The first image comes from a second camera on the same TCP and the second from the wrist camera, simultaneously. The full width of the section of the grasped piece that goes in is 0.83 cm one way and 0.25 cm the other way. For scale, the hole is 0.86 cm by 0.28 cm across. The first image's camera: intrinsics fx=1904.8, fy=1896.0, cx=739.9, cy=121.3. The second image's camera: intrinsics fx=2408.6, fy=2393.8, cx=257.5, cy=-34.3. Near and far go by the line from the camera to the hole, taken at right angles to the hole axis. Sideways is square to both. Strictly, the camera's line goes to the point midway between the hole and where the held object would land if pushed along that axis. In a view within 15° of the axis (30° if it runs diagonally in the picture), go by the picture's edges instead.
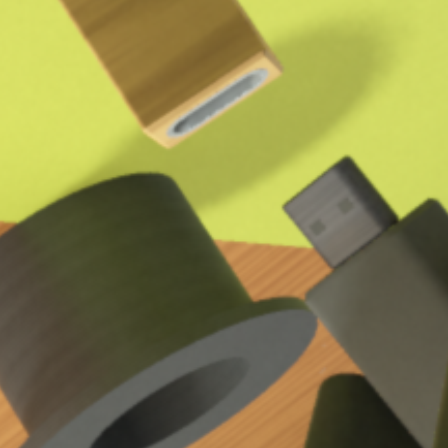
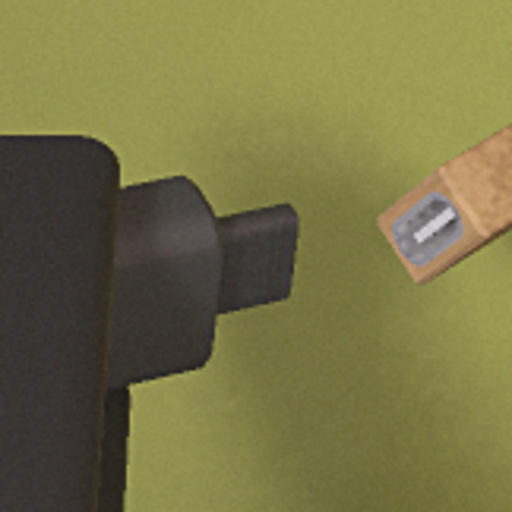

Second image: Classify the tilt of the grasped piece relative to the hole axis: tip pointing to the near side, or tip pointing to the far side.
near side

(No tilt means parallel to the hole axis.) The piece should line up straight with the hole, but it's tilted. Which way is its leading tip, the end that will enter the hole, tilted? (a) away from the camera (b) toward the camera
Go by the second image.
b

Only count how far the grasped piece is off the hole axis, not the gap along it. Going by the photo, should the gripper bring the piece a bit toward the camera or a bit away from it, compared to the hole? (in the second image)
A bit toward the camera, 3 mm.

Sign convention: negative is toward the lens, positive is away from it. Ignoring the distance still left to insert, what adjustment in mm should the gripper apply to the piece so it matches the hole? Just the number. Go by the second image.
-3

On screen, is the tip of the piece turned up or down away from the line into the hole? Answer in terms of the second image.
down

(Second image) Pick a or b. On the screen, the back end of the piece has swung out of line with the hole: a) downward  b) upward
b

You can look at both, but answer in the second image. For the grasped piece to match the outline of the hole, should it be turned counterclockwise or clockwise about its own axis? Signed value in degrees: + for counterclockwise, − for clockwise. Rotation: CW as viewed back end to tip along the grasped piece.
-33.7
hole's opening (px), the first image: [217, 102]
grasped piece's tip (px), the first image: [314, 180]
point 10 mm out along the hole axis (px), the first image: [281, 198]
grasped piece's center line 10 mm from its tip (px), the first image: [389, 273]
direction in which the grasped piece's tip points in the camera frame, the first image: [-0.61, -0.79, -0.08]
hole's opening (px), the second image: [427, 229]
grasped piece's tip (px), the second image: [289, 251]
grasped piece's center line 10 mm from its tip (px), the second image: [158, 279]
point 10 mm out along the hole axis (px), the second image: [322, 294]
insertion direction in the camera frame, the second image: [0.76, -0.39, 0.51]
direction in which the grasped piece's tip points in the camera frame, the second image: [0.91, -0.15, 0.38]
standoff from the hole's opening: 9 mm
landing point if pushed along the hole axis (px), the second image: [382, 195]
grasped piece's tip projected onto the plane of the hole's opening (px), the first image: [258, 97]

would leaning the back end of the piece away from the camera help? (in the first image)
no

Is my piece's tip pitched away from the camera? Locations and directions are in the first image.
No.
